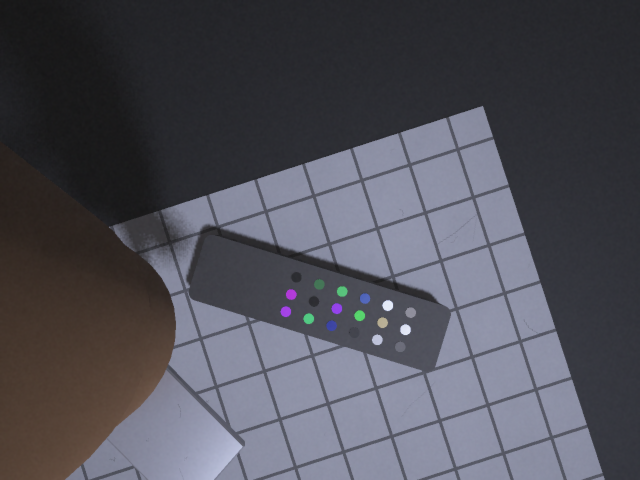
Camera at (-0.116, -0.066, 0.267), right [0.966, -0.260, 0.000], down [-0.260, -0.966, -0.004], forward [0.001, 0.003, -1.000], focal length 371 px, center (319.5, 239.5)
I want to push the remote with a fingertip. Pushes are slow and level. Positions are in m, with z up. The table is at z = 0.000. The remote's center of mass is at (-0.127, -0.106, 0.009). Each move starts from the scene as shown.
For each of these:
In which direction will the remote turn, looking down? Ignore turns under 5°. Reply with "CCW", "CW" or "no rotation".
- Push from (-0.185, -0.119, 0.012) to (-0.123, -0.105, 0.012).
CW
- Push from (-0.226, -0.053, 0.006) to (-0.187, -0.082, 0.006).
no rotation
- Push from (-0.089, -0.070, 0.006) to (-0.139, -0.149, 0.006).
CW
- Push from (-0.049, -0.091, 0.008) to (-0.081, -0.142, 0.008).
CW
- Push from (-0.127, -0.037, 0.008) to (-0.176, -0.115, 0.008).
CCW
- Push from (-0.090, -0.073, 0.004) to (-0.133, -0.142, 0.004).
CW
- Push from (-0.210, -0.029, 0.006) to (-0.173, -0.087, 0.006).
CCW
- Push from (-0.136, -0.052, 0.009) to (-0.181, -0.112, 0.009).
CCW
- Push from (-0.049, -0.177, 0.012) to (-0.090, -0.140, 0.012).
no rotation
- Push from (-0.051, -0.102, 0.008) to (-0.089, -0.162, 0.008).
CW
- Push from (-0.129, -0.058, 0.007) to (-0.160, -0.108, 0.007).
CCW
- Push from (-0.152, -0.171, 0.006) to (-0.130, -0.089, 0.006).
CW
